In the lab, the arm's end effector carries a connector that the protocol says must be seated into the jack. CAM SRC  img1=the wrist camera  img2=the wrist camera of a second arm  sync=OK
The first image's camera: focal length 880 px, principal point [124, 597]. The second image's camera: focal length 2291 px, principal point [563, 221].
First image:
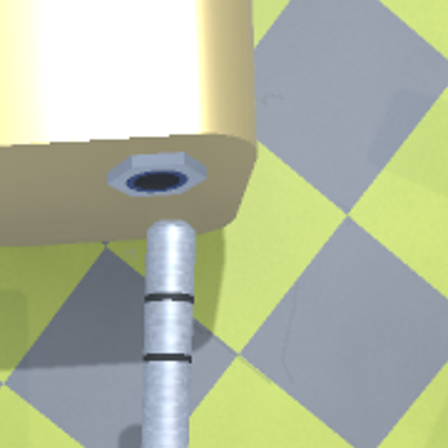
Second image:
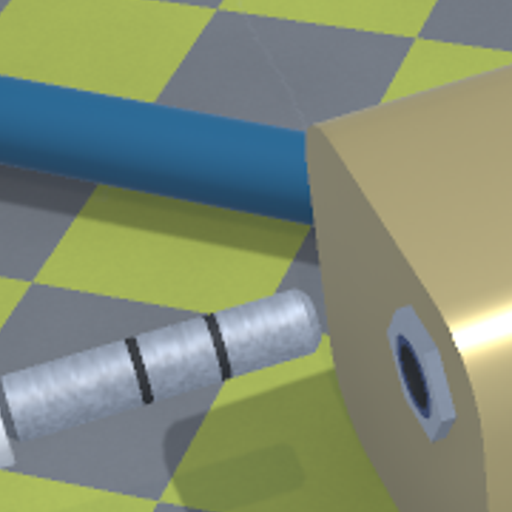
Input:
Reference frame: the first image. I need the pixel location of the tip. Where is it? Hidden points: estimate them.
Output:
[171, 224]
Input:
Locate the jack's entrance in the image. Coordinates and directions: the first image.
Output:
[157, 181]
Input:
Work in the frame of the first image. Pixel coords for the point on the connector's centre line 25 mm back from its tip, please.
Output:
[165, 421]
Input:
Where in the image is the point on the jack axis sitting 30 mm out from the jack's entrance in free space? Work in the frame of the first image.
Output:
[167, 395]
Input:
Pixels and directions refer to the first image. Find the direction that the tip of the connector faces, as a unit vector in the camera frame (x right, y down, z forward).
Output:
[0.02, -0.99, -0.16]
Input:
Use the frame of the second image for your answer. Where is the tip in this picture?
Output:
[314, 317]
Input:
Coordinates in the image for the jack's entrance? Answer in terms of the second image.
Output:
[413, 376]
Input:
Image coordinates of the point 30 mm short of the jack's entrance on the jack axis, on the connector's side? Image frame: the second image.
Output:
[124, 476]
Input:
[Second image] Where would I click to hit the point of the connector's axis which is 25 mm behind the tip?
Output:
[54, 396]
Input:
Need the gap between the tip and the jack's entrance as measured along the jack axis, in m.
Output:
0.0096 m
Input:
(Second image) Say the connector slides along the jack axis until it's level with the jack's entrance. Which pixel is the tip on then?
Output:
[408, 286]
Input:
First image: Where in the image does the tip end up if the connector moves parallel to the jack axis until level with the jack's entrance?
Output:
[167, 145]
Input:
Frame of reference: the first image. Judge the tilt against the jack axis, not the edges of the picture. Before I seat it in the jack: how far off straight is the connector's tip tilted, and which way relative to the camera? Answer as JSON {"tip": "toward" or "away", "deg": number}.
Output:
{"tip": "toward", "deg": 1.8}
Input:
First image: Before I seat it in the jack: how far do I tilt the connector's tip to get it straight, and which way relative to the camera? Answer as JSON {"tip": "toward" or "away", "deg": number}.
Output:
{"tip": "away", "deg": 1.8}
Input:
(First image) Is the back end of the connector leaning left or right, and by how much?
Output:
Left, 4.6°
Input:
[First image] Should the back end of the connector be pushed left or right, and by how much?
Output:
Right, 4.6°
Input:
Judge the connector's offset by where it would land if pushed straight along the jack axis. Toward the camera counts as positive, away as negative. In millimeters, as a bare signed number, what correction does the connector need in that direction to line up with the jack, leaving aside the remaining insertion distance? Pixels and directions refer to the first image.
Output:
-13.0
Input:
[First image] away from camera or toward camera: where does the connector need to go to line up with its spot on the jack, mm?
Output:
away from camera, 13.0 mm
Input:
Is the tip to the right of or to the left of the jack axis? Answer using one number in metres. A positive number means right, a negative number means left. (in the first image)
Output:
0.0017
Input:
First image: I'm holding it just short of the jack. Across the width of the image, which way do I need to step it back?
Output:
To the left.
